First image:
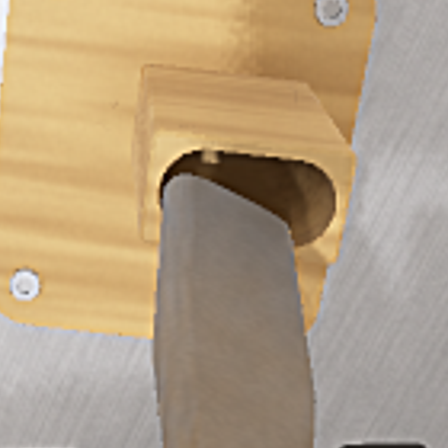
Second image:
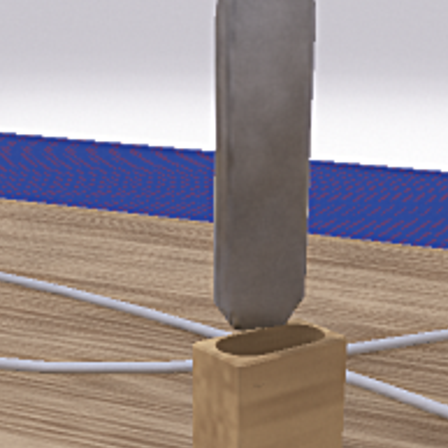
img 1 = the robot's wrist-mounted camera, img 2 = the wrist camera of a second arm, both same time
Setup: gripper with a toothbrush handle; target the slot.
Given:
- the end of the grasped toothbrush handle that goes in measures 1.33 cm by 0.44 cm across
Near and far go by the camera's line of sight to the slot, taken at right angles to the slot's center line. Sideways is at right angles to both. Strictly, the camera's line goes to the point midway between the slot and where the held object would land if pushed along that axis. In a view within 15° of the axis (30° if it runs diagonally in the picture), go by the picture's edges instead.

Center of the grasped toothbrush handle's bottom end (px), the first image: [226, 204]
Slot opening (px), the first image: [247, 199]
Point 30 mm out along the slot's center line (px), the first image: [280, 291]
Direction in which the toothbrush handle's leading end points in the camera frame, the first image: [0.08, -0.49, 0.87]
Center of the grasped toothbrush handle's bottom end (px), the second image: [259, 324]
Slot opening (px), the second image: [271, 339]
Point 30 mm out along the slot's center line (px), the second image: [276, 128]
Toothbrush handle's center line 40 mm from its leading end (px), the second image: [265, 35]
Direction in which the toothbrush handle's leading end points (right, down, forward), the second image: [-0.01, 0.91, 0.41]
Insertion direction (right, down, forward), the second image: [-0.01, 0.94, 0.33]
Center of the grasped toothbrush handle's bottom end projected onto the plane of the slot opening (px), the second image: [258, 342]
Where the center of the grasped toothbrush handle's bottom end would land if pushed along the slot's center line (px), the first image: [224, 197]
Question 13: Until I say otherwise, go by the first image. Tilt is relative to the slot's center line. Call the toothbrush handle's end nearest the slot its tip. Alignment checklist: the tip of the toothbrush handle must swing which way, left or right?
left
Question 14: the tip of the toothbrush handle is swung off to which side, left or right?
right
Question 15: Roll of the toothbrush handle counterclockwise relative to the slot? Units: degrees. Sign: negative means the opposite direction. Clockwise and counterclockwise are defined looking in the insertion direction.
-19
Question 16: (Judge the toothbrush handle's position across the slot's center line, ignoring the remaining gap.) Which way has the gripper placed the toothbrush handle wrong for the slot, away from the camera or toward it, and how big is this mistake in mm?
Toward the camera, 1.0 mm.
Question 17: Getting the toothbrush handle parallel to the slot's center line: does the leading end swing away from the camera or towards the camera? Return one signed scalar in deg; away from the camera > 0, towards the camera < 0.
2
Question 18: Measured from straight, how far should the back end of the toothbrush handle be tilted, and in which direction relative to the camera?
2°, toward the camera
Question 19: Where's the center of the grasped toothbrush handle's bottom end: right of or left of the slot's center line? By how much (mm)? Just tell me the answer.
Left, 2.1 mm
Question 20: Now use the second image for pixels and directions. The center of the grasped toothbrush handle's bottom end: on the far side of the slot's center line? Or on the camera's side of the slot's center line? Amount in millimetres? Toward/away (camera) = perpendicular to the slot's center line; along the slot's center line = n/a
Camera's side, 1.5 mm
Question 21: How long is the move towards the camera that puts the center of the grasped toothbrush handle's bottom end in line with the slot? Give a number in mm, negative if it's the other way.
-1.5
